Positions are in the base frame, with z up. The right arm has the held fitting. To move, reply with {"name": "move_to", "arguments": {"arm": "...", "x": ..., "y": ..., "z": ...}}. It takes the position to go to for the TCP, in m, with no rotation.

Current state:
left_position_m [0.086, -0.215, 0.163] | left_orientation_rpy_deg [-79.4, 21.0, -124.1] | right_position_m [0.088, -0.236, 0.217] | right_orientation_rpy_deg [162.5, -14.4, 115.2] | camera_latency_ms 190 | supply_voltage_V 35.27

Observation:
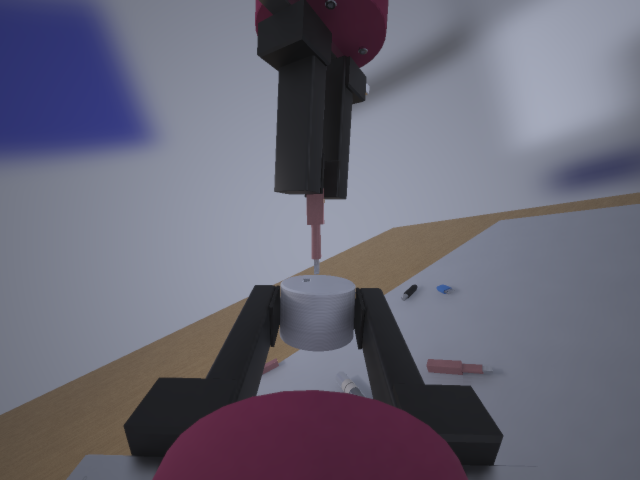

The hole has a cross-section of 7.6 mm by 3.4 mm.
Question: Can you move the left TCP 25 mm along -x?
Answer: {"name": "move_to", "arguments": {"arm": "left", "x": 0.061, "y": -0.215, "z": 0.163}}
